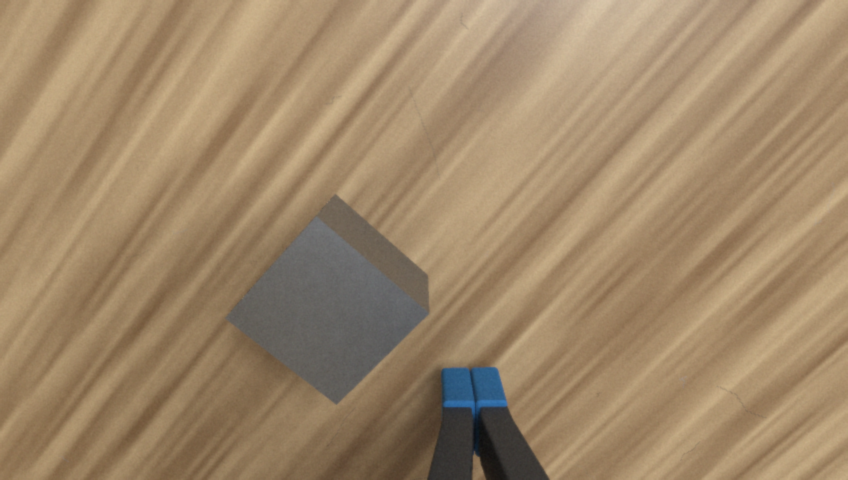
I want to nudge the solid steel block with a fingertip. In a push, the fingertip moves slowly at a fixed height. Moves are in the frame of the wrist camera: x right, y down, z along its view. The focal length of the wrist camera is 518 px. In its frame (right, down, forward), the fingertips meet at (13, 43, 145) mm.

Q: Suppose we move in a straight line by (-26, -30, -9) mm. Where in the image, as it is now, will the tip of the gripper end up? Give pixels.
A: (374, 287)

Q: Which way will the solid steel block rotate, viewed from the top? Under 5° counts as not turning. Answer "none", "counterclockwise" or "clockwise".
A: counterclockwise

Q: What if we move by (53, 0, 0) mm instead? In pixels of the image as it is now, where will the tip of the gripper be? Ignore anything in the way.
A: (659, 392)
